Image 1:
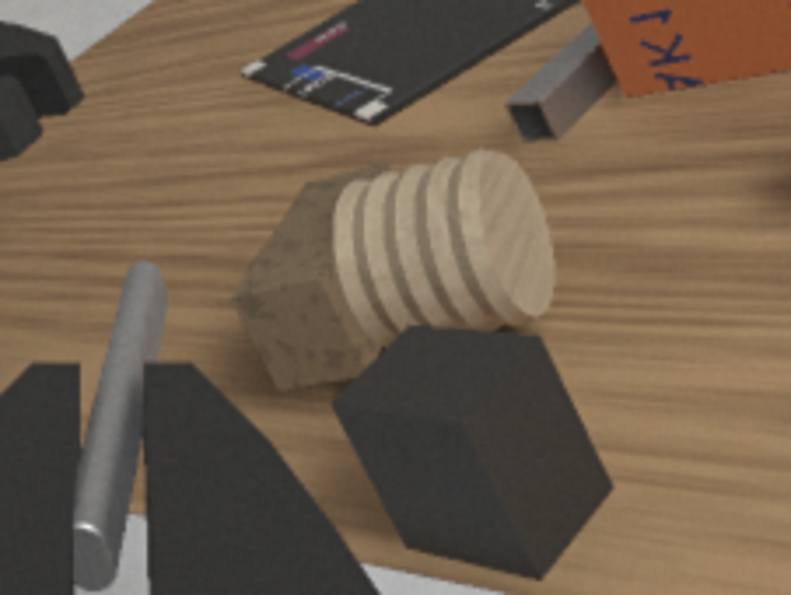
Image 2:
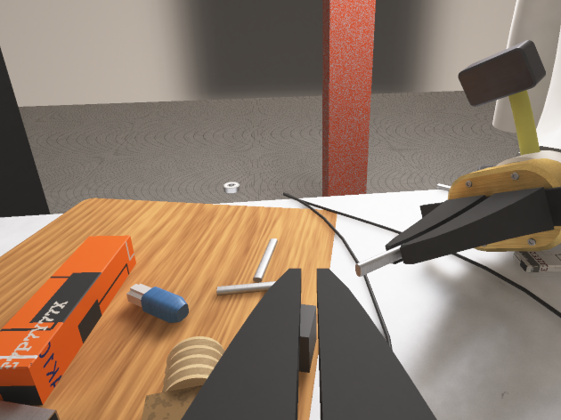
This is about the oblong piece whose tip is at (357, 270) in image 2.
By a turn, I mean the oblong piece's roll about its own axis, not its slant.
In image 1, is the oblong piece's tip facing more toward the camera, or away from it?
away
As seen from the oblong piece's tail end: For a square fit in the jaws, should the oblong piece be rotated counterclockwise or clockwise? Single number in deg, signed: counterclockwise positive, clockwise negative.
-19
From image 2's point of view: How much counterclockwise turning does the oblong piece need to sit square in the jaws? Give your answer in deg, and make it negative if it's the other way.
19
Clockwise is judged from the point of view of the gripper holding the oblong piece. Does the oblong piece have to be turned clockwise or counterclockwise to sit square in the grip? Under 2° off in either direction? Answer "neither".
clockwise
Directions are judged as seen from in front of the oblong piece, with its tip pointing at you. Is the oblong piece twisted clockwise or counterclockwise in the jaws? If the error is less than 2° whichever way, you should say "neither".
clockwise
